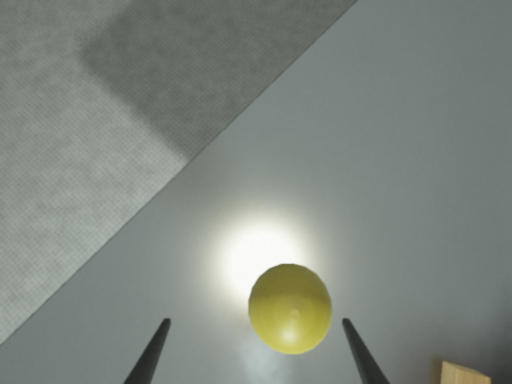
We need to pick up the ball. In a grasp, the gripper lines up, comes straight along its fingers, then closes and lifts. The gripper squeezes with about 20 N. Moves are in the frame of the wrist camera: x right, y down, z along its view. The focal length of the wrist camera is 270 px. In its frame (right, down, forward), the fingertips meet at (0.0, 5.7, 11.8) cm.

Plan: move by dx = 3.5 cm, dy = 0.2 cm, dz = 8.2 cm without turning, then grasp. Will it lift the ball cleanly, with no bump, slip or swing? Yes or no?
No
